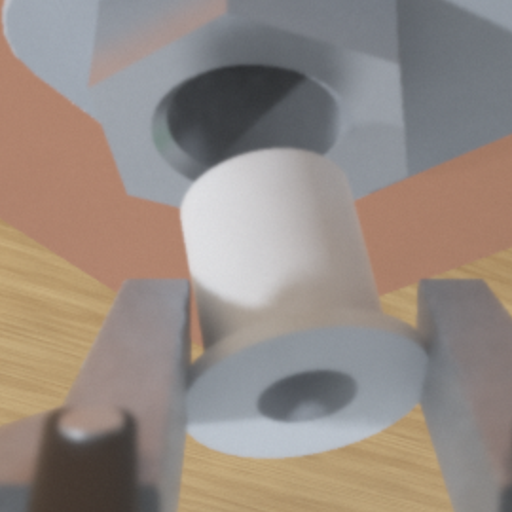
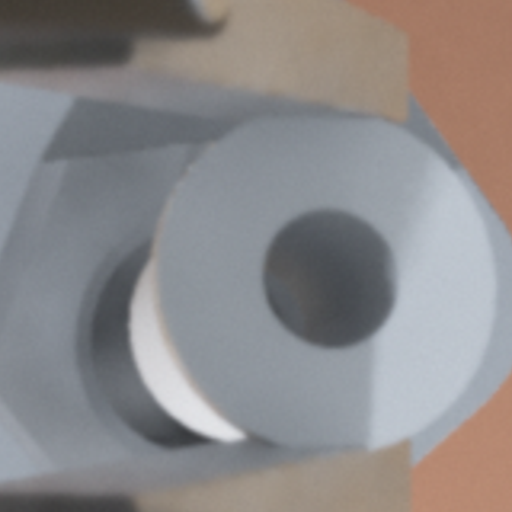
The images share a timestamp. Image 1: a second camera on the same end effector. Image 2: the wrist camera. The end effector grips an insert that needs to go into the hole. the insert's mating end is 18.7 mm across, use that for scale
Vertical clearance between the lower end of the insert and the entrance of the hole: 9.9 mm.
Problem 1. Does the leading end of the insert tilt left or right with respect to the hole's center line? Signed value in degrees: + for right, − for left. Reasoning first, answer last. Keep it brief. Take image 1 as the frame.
Leading end at [265, 205]
20 mm back along its center line: [299, 360]
If it were straight, that would be at [260, 365]
The difference has a component of 38.5 px right
At about 9.94 px/mm, that's 38.5 / 9.94 = 3.9 mm
Its tail end leans asin(3.9 / 20) = 11° that way, so its leading end points left
Answer: -11
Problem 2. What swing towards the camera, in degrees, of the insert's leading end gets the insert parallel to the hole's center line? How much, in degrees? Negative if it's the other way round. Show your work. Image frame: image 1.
If it were straight, the insert would be seen about 54° from end-on
It's seen about 53° from end-on
Its tail end leans 54 - 53 = 1° towards the camera, so its leading end points away from the camera
Answer: 1
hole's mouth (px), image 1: [253, 134]
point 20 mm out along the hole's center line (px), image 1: [248, 282]
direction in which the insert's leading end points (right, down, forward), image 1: [-0.16, -0.81, 0.57]
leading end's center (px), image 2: [244, 327]
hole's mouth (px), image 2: [210, 340]
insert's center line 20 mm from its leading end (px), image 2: [314, 288]
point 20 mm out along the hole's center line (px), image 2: [281, 354]
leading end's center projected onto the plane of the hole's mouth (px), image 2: [210, 321]
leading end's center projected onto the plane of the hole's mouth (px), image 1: [267, 134]
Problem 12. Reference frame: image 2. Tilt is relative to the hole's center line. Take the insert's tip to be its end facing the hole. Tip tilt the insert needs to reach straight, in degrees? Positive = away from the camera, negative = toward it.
-4°
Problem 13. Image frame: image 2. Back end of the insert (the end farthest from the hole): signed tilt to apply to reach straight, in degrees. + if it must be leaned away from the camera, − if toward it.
4°
